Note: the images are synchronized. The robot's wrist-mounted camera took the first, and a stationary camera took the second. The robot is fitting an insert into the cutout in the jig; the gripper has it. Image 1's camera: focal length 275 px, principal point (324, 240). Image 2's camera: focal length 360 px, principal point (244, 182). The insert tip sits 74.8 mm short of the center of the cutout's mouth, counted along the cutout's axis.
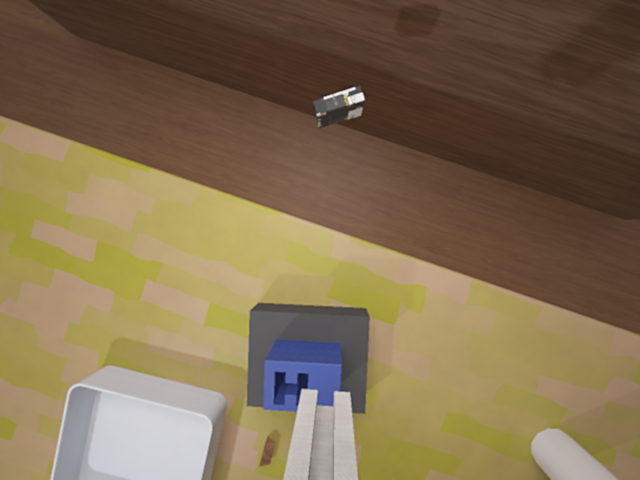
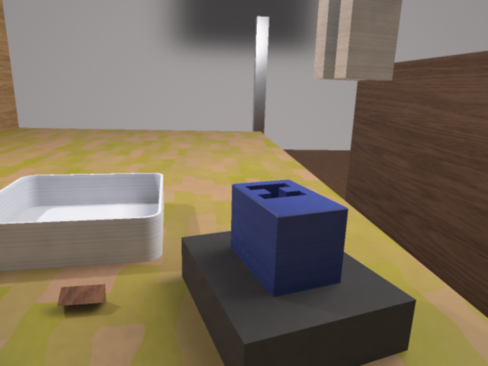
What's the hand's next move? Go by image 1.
Move the insert 29.3 mm to the left and 33.0 mm away from the viewer. Then push it straight in.
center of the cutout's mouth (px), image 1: (291, 389)
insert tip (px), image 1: (324, 414)
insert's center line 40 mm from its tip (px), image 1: (321, 465)
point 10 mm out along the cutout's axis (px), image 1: (289, 395)
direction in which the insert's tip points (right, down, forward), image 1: [0.04, -0.04, 1.00]
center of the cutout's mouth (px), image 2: (275, 190)
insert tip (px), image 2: (351, 79)
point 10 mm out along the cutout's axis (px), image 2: (275, 176)
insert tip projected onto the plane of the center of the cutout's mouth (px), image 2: (339, 200)
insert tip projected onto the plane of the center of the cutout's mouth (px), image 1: (327, 361)
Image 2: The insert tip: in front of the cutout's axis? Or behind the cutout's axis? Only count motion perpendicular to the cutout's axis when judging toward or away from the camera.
in front
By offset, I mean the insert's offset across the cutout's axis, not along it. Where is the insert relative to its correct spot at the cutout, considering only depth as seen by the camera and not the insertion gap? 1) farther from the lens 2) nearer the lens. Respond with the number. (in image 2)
2
